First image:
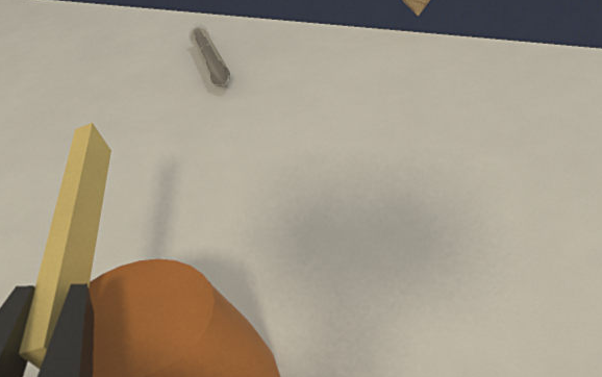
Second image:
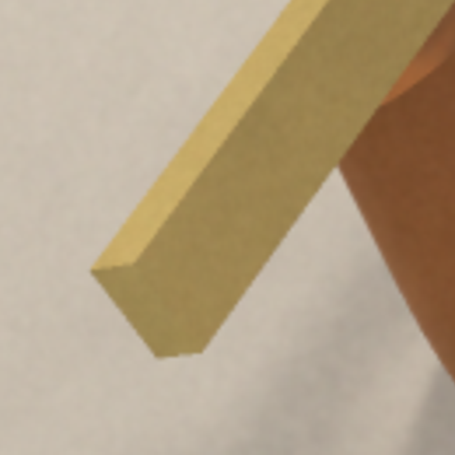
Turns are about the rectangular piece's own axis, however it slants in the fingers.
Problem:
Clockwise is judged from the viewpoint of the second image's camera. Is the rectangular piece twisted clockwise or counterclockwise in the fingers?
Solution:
Clockwise

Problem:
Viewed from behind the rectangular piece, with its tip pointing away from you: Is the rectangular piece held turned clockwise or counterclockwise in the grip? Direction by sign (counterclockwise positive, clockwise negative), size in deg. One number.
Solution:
20.9
